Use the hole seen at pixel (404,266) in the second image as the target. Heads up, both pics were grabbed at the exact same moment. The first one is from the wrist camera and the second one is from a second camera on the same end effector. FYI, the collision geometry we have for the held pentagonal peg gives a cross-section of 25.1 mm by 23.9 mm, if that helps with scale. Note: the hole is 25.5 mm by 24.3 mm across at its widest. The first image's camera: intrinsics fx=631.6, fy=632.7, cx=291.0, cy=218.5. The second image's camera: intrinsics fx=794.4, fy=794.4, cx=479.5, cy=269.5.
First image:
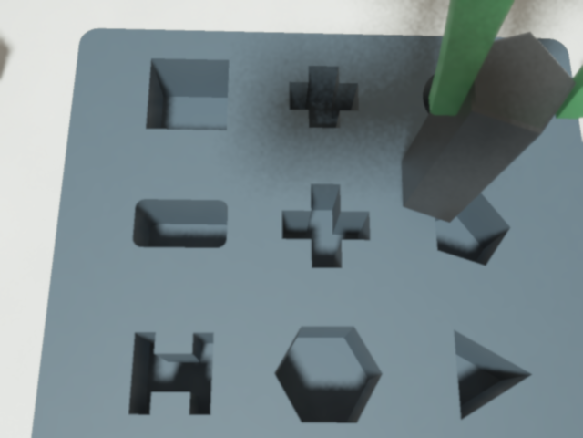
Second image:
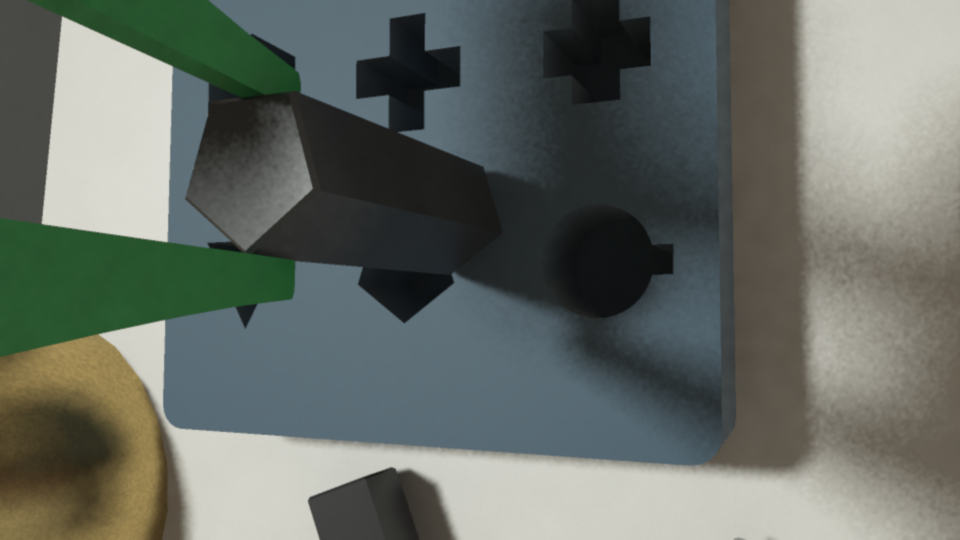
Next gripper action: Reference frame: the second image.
Shift the held pentagonal peg 13 mm down in the image and 11 mm away from the camera. Then slide it straight in.
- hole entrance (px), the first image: (469, 226)
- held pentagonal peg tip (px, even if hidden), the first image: (434, 185)
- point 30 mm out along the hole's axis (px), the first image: (502, 194)
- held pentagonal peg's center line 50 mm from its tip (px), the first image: (488, 117)
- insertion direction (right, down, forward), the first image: [-0.04, 0.31, 0.95]
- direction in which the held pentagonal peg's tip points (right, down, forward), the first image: [-0.05, 0.29, 0.96]
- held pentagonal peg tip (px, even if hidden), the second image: (452, 216)
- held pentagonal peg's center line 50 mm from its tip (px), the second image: (322, 185)
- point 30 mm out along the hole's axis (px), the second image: (333, 256)
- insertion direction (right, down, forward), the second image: [0.39, 0.06, 0.92]
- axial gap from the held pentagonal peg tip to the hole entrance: 2 mm
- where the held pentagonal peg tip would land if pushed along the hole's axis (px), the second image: (456, 217)
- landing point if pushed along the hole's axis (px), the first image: (432, 187)

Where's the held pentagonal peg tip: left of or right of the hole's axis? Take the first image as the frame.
left

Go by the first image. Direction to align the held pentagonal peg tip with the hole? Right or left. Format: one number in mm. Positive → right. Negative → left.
11

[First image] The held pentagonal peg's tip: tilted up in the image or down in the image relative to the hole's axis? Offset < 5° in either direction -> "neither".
neither
